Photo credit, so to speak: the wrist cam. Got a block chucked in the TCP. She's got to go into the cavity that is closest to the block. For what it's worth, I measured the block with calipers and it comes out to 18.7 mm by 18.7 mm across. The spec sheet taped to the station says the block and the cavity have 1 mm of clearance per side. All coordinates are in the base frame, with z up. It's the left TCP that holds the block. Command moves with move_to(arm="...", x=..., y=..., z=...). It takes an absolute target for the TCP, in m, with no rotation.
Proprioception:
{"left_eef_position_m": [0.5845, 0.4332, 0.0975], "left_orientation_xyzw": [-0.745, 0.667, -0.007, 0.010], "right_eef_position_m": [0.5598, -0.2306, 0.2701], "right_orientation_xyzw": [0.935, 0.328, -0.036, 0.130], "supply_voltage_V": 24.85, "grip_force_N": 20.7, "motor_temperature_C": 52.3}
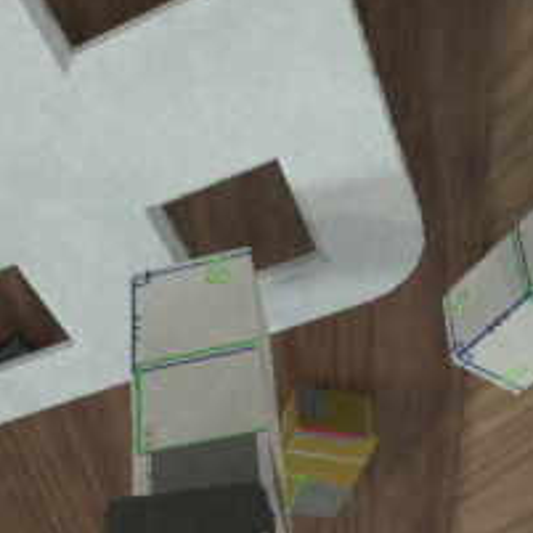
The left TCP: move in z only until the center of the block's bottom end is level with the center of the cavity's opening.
move_to(arm="left", x=0.5845, y=0.4332, z=0.0858)
